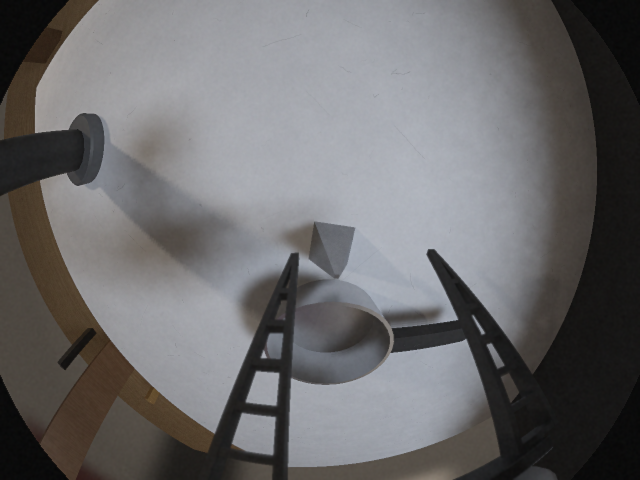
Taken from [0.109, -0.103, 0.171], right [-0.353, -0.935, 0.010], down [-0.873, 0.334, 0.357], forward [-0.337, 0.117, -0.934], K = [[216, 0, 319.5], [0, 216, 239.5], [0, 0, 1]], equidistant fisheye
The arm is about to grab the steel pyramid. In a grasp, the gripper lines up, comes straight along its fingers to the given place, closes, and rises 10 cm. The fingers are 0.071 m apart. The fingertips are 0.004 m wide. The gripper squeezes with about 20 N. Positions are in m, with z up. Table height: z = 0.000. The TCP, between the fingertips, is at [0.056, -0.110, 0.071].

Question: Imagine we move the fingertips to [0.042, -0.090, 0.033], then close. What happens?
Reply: It's held firmly, and lifts cleanly.

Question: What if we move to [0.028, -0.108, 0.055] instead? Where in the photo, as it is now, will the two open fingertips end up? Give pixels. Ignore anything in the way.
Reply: [315, 283] and [419, 278]

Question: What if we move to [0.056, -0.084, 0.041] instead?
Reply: [266, 249] and [373, 247]
